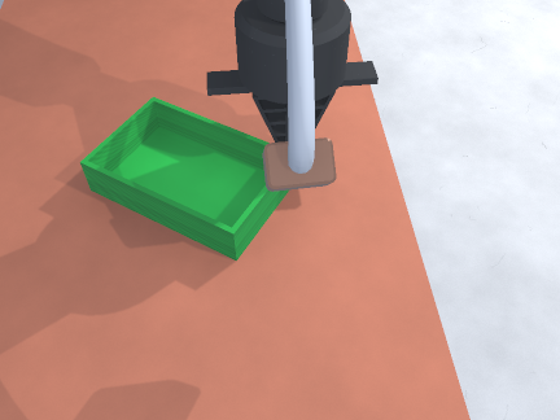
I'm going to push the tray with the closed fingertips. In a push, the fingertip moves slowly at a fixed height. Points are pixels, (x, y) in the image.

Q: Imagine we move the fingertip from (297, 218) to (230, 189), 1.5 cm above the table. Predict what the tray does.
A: It slides along with almost no turn.
